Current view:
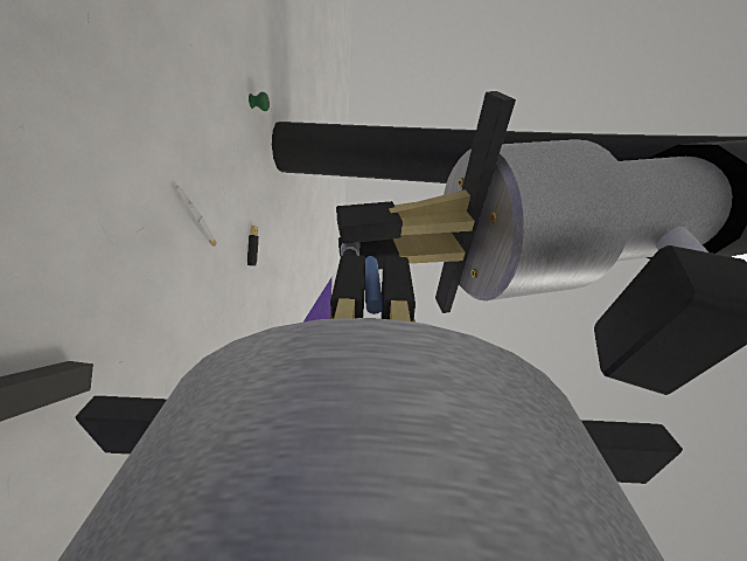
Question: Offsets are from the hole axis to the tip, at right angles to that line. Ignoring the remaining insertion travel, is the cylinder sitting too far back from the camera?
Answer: No.
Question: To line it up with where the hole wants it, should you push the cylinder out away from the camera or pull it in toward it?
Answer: Push out
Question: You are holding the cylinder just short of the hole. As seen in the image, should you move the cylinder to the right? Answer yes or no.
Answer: No
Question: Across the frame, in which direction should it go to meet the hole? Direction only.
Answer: left
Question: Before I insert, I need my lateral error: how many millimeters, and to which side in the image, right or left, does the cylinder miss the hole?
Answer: 9.9 mm, right
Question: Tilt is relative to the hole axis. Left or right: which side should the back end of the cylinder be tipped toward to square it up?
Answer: Left
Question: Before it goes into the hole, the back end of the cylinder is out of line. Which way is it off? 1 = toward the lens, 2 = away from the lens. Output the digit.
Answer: 1
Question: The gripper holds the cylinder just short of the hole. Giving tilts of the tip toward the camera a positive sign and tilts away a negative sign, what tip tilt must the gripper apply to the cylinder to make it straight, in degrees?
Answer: +13°
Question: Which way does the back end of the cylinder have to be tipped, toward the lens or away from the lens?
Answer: Away from the lens
